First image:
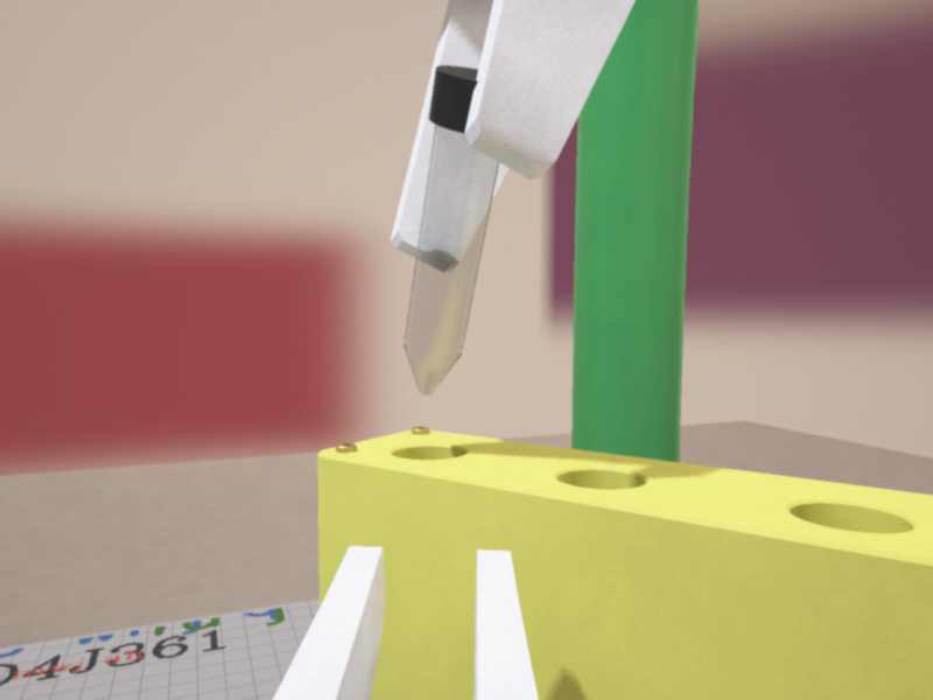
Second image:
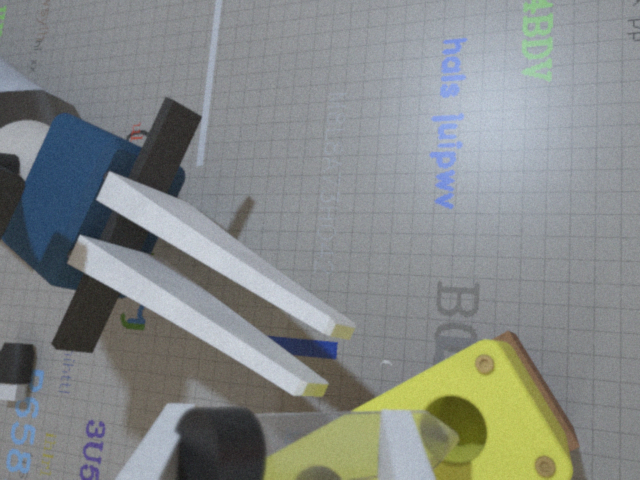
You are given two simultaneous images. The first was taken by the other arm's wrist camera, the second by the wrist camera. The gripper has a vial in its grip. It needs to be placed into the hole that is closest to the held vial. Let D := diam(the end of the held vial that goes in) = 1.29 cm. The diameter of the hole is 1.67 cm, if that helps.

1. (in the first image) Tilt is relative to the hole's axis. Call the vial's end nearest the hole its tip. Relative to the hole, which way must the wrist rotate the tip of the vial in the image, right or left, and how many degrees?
Right, 8 degrees
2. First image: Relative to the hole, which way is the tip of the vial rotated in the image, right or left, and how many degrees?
Left, 8 degrees
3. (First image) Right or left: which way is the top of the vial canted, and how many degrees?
Right, 8 degrees
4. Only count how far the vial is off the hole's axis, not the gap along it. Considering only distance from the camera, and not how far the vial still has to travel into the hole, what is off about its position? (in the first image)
It is too far from the camera
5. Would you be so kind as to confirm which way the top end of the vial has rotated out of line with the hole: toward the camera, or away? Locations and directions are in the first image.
Toward
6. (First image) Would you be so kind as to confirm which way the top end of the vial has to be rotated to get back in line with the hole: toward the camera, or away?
Away
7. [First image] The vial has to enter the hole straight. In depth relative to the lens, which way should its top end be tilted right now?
Away from the lens
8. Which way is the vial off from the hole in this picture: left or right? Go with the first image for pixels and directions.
left
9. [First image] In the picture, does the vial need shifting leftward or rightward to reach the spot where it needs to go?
It needs shifting rightward.
